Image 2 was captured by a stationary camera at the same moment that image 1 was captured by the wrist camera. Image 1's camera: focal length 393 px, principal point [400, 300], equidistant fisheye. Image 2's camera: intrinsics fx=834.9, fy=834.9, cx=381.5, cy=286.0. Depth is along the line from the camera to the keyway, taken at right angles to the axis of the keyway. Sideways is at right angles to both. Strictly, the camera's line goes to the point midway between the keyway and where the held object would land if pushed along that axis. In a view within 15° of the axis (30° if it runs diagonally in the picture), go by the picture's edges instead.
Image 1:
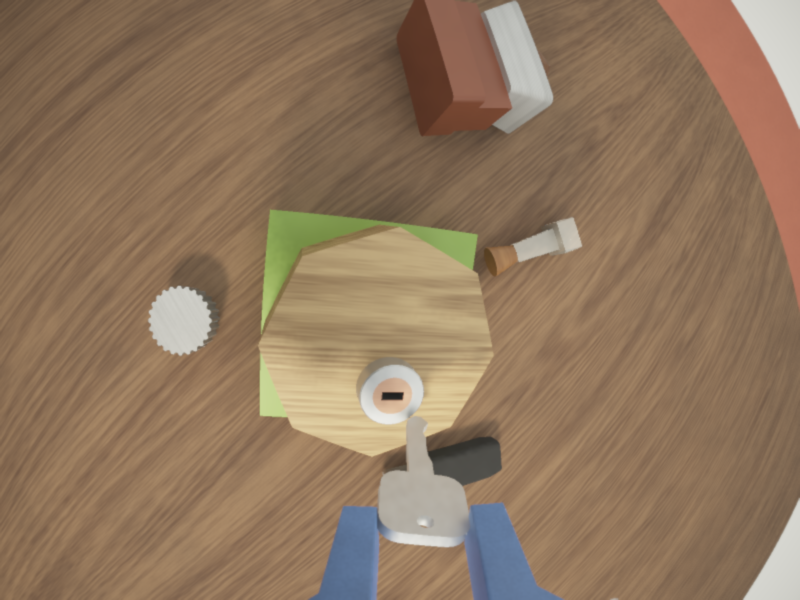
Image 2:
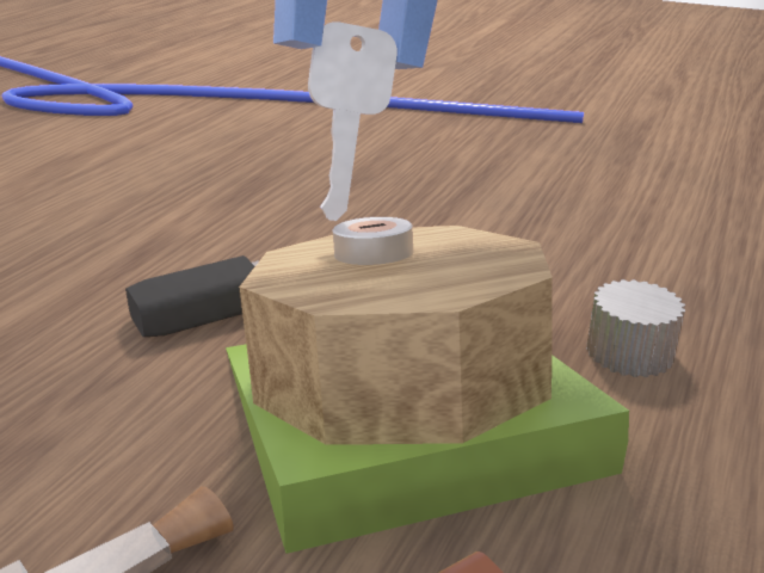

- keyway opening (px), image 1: [392, 396]
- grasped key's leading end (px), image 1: [416, 419]
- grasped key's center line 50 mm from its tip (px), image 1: [424, 540]
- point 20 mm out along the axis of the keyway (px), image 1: [410, 428]
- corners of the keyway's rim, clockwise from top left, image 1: [382, 391], [404, 392], [402, 400], [381, 400]
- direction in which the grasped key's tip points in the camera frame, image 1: [0.00, -0.28, 0.96]
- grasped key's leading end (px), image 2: [331, 219]
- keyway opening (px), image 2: [372, 226]
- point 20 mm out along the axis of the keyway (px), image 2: [367, 149]
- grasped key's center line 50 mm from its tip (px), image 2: [358, 27]
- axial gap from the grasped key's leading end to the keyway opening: 1.2 mm
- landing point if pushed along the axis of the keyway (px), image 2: [332, 224]
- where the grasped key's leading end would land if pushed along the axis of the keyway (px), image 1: [415, 417]
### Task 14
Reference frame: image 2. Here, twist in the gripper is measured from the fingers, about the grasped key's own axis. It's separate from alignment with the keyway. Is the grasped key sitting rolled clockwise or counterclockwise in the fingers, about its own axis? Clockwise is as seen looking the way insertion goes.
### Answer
clockwise
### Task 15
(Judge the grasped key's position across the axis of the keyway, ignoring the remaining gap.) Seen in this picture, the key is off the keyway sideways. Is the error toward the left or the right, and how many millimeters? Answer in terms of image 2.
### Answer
Toward the left, 10.5 mm
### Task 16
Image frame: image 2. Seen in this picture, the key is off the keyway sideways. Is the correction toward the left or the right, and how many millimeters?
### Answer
Toward the right, 10.5 mm
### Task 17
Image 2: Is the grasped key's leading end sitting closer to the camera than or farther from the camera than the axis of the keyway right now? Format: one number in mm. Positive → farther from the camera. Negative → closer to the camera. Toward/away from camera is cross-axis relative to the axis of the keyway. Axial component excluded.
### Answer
5.3
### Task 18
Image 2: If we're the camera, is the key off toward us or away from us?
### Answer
away from us
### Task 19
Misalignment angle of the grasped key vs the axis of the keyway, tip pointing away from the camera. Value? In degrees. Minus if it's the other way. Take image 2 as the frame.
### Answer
-9
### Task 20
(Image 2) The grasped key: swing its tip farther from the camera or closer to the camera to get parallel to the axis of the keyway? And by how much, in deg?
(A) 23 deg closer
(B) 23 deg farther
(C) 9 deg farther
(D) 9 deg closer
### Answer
C
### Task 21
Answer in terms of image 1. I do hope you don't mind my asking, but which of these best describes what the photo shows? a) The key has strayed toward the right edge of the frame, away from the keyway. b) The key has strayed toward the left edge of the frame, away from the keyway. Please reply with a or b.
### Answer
a
